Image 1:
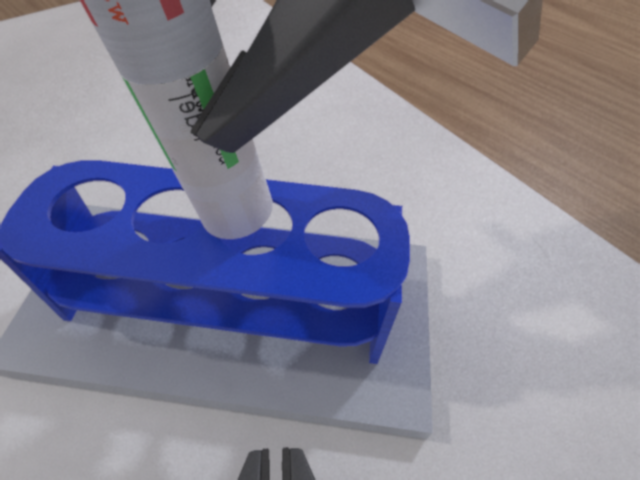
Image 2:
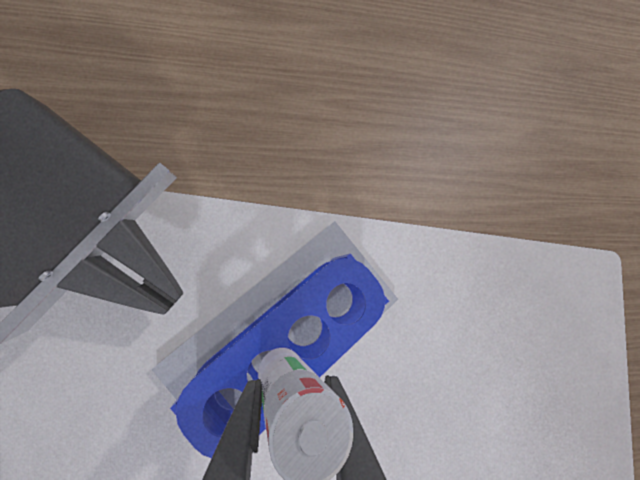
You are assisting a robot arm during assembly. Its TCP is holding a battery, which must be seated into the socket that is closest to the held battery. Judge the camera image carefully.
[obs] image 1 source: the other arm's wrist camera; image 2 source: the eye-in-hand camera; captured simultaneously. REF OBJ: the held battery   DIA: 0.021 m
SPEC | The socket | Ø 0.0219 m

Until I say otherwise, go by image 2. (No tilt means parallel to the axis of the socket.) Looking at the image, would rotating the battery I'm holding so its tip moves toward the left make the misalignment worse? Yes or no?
Yes

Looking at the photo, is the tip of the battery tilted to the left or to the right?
To the left.

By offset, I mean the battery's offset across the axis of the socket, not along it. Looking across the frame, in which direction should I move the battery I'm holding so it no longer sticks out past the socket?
To the left.

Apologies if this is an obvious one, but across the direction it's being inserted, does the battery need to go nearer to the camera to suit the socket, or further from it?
further

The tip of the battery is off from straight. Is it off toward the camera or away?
away
